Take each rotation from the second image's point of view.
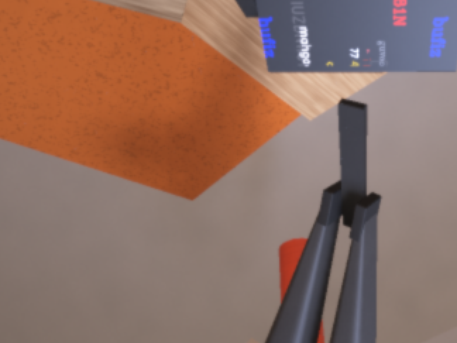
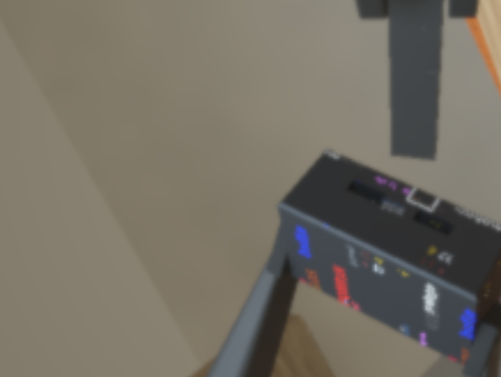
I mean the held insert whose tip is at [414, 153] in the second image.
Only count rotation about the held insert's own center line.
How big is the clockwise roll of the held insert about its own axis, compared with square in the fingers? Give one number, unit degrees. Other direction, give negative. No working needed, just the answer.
7.7
